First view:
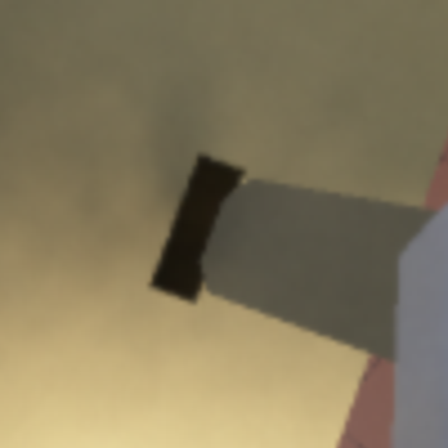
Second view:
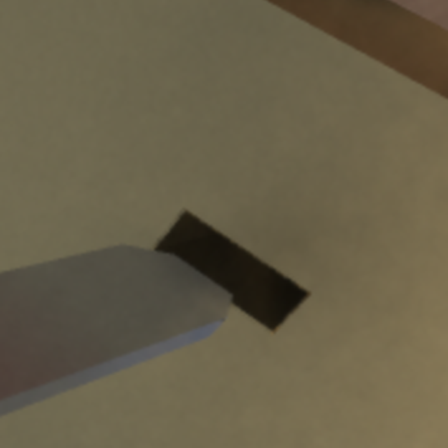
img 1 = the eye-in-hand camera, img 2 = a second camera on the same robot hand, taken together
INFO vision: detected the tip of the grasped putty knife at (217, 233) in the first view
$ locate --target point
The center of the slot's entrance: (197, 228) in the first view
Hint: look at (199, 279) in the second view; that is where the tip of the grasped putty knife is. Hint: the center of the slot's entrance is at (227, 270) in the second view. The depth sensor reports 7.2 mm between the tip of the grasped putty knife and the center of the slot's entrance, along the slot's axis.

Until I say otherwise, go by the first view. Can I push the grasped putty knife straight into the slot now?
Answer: Yes. It's lined up and straight, so slide it straight in.
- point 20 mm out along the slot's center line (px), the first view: (254, 243)
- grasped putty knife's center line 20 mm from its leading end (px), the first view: (277, 249)
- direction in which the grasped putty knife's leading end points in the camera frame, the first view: [-0.37, 0.03, 0.93]
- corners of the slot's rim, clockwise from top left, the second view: (183, 211), (307, 293), (271, 332), (152, 249)
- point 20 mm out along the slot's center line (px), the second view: (143, 295)
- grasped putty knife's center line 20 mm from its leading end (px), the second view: (108, 306)
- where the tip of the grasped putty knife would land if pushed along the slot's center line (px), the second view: (227, 270)
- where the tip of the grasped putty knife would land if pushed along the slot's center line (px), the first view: (197, 228)
